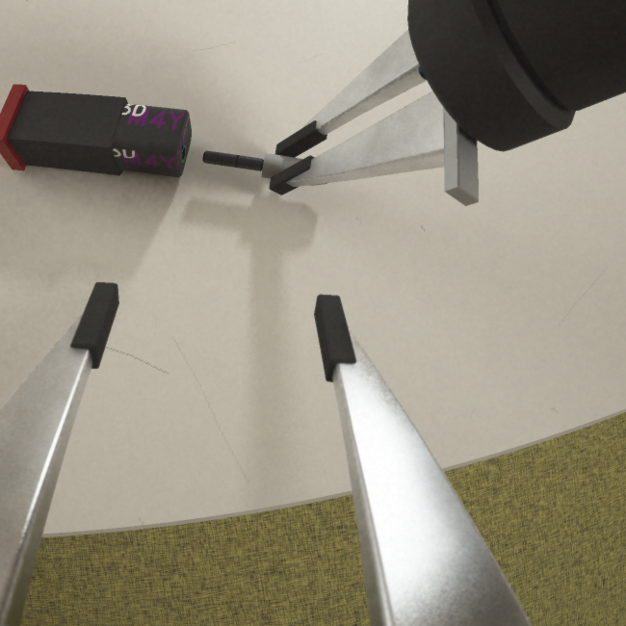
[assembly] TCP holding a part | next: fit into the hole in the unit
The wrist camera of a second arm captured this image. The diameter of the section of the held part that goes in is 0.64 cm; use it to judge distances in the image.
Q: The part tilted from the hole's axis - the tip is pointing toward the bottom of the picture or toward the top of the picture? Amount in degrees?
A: 0°
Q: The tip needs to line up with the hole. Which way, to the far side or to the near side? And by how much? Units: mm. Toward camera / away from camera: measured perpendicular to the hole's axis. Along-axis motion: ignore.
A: Hard to tell from this view: somewhere between 9.0 mm to the near side and 2.0 mm to the far side. A closer look or another angle would help.
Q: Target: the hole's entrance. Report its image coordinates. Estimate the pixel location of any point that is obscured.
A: (183, 153)
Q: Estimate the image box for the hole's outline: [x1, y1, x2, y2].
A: [182, 147, 185, 160]
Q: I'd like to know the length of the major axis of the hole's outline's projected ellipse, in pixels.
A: 13 px
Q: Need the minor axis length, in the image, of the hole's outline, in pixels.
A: 3 px
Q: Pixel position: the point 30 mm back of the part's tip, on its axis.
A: (263, 165)
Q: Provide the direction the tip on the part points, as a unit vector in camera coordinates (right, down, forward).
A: [-0.98, -0.16, 0.08]
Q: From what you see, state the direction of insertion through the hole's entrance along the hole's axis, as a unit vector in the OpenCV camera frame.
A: [-0.98, -0.16, 0.08]
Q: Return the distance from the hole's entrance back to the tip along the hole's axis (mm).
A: 10.2 mm
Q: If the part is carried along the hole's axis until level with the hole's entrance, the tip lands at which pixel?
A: (183, 153)
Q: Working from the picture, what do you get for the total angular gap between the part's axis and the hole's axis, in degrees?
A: 0°
